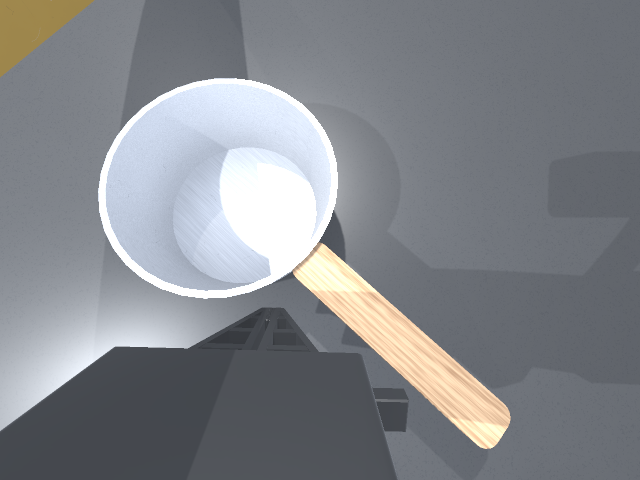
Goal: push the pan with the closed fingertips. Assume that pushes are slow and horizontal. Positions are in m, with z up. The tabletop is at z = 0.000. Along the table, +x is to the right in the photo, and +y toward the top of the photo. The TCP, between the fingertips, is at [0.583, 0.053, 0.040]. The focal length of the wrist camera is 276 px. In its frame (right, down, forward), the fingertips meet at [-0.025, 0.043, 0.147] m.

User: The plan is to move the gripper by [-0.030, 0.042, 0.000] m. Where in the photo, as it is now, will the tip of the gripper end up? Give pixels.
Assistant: [222, 242]

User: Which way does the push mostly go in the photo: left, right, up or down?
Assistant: up

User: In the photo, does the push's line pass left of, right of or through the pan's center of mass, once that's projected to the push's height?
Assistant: Left of it

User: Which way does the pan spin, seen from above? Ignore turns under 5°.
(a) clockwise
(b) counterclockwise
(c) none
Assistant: a

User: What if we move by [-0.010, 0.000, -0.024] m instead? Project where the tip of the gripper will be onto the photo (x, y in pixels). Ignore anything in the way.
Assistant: [261, 318]

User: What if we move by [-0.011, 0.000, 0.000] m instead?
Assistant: [251, 320]

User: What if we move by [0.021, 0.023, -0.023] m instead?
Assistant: [312, 280]

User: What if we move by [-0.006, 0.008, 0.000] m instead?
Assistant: [262, 305]

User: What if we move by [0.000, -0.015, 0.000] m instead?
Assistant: [271, 350]
